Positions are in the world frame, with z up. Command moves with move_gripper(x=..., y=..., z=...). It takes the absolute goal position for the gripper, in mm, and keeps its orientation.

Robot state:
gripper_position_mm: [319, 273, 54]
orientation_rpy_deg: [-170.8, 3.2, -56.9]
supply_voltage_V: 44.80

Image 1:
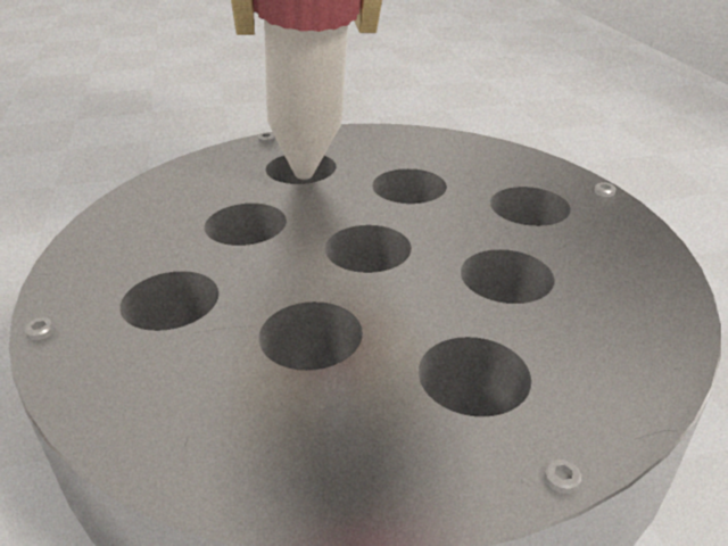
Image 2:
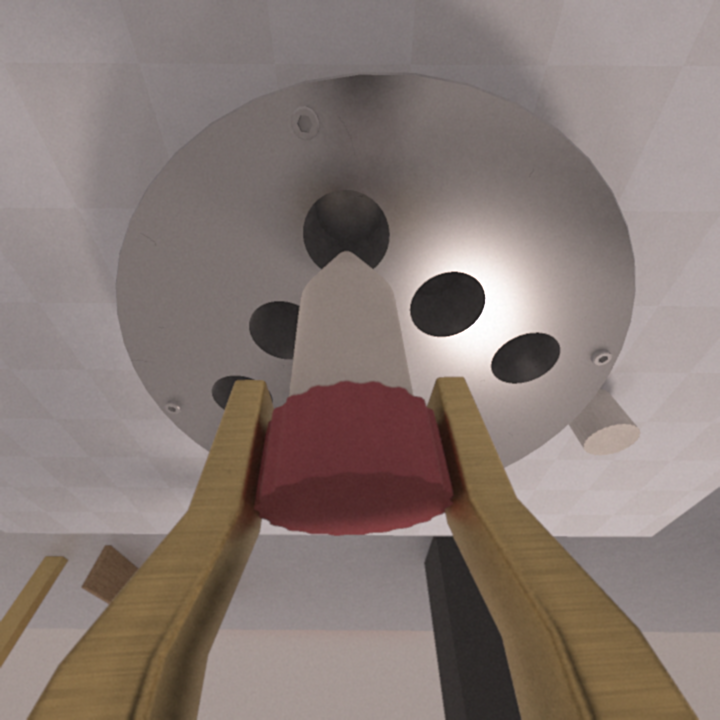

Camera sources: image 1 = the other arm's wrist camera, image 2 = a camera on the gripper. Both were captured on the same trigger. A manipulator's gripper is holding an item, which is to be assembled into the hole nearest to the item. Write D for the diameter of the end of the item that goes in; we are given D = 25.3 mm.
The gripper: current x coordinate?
319
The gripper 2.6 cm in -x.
move_gripper(x=293, y=273, z=54)
